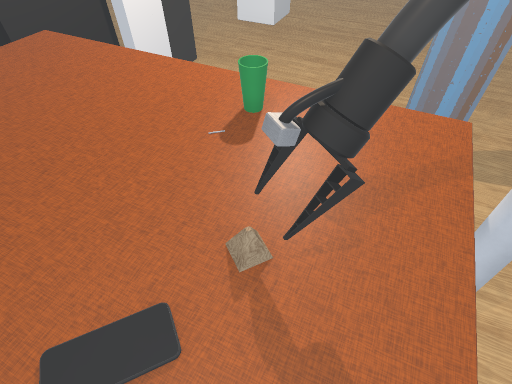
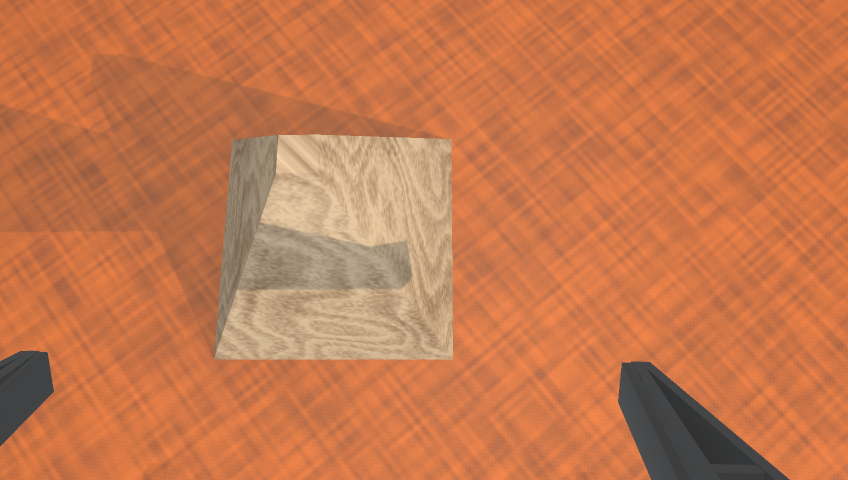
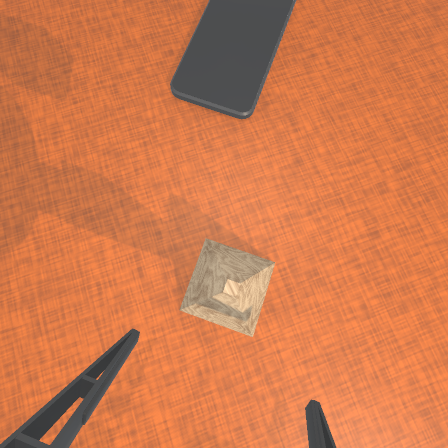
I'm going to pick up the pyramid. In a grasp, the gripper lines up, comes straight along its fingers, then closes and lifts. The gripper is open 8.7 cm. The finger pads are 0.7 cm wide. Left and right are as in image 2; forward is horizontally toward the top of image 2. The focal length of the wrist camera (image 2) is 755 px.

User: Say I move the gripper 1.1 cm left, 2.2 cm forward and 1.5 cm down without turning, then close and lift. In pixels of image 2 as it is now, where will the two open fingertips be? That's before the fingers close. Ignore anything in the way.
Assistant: (47, 258) and (527, 265)

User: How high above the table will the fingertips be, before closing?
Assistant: 4.1 cm

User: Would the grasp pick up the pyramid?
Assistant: No
